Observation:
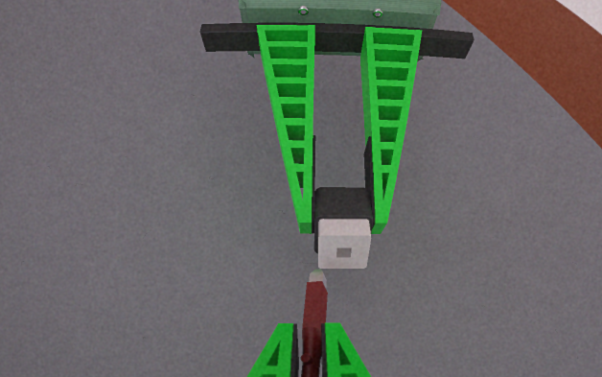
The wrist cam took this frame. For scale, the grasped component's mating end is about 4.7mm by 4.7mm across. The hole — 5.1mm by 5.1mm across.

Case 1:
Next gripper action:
Tilt the grasped component's rear end 4° right and 4° toward the camera, pivoting on its leading end. Twist it 16° clockwise, as seen from its rear end. Shift the grasped component 8.9 mm right. Then slide it straight in.
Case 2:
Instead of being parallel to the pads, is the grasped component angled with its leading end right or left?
Right
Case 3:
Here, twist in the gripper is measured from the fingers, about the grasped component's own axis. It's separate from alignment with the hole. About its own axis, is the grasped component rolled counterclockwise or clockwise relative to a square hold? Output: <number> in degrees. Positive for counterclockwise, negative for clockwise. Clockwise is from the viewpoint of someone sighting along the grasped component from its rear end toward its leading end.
15
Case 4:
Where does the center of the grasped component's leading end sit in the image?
(318, 270)
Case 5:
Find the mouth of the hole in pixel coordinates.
(343, 252)
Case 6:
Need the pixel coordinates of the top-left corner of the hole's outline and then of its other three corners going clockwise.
(337, 247), (351, 248), (350, 257), (336, 257)
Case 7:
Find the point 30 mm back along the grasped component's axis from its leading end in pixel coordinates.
(312, 351)
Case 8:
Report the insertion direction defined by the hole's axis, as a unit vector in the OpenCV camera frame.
[-0.02, -0.58, 0.81]
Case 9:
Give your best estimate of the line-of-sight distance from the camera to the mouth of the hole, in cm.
14.6 cm
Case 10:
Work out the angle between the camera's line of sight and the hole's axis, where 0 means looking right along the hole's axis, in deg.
49°
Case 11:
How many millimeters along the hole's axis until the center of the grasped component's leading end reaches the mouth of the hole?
7.4 mm
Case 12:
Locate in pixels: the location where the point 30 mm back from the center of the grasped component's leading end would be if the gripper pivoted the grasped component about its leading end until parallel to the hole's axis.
(319, 348)
